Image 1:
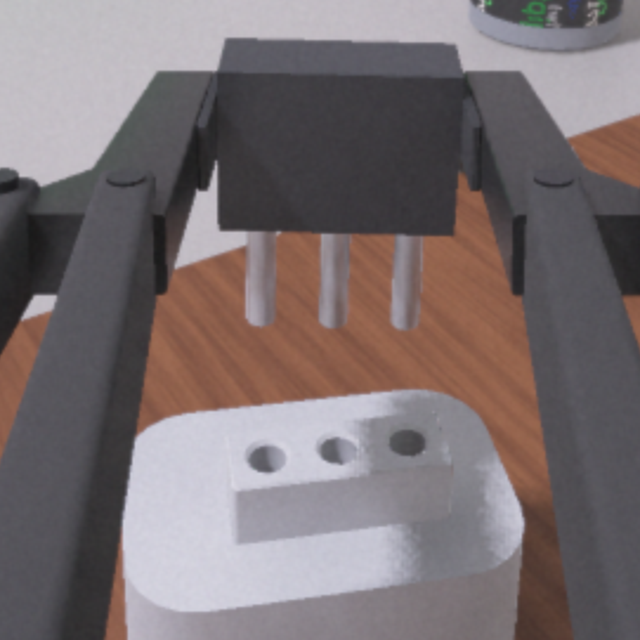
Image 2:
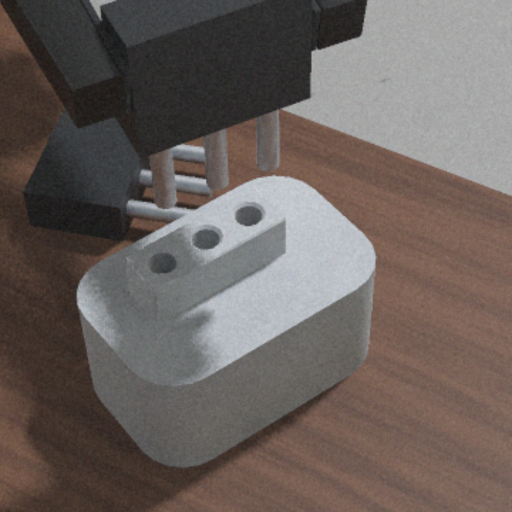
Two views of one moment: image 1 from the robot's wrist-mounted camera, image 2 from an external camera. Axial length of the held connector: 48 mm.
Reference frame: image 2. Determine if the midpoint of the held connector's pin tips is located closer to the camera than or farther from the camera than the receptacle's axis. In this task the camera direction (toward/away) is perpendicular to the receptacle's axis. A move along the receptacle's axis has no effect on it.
closer
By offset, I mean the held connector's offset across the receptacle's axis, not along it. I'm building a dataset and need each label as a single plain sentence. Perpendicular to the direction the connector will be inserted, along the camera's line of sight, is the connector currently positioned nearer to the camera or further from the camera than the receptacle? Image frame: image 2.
It is positioned nearer to the camera.
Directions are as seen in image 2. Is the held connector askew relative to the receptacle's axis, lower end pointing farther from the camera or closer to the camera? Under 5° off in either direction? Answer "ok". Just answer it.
ok
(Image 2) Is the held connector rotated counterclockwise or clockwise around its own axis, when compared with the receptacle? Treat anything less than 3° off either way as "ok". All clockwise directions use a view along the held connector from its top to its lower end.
clockwise
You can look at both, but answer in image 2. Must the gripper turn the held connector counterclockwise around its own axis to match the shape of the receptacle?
yes
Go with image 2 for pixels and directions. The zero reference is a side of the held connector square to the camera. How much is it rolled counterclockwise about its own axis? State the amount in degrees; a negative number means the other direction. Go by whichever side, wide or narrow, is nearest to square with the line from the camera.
22.4
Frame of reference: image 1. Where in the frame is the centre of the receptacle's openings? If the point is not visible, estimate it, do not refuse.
[338, 447]
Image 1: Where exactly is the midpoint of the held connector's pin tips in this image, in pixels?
[333, 319]
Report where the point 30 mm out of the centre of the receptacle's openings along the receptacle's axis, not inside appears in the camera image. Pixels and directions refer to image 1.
[342, 295]
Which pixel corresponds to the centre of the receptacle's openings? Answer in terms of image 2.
[205, 237]
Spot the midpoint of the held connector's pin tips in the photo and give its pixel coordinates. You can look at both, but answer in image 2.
[217, 182]
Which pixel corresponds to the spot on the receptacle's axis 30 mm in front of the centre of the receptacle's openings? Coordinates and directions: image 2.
[198, 137]
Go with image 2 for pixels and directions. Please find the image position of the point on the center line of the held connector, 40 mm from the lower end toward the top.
[208, 28]
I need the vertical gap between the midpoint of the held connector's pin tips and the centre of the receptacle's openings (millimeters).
21 mm
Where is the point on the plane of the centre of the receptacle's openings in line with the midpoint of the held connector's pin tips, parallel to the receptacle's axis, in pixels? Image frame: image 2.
[221, 251]
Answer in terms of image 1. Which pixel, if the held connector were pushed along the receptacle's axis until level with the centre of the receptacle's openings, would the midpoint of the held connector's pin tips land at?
[331, 423]
